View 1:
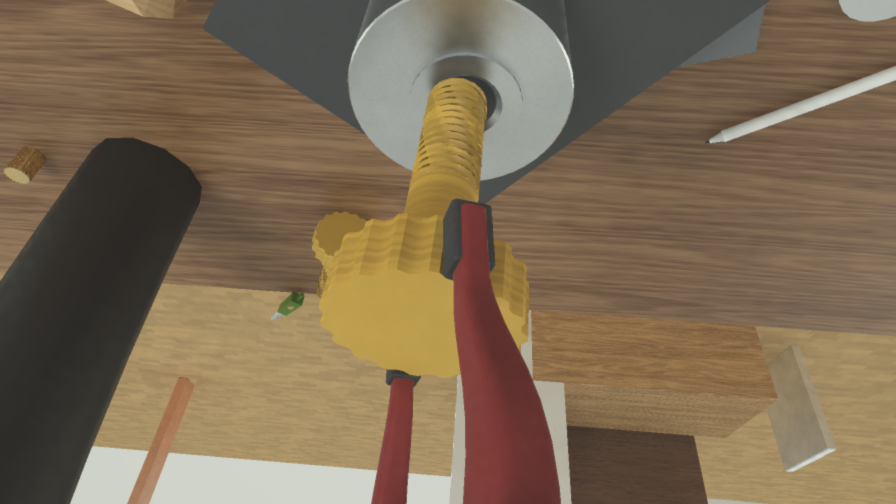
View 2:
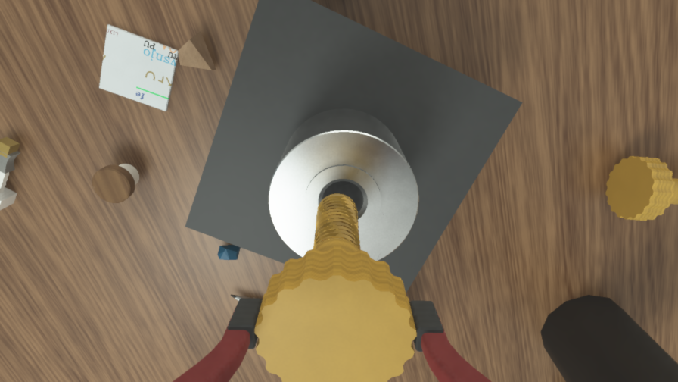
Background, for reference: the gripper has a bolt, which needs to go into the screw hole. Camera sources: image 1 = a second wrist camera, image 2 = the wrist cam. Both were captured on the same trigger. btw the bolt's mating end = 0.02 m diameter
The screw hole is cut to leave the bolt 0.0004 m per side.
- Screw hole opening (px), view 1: x=465, y=106
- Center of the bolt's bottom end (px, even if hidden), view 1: x=457, y=102
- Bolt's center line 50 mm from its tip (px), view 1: x=440, y=214
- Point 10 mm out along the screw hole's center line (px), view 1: x=463, y=125
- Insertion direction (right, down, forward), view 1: [0.08, -0.80, 0.60]
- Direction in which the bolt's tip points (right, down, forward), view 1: [0.11, -0.79, 0.61]
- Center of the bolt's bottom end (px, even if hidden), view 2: x=337, y=210
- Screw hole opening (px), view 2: x=342, y=202
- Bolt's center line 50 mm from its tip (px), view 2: x=336, y=270
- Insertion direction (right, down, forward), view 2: [0.01, -0.38, 0.92]
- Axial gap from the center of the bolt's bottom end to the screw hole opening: 3.0 mm
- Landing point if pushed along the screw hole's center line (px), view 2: x=337, y=208
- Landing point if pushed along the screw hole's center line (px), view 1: x=458, y=97
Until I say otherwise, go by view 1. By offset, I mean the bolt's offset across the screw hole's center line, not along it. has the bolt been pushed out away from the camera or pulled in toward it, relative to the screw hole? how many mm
pulled in toward the camera, 3.5 mm
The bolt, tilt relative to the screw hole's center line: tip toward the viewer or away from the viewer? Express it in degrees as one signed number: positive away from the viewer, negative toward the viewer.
0.5
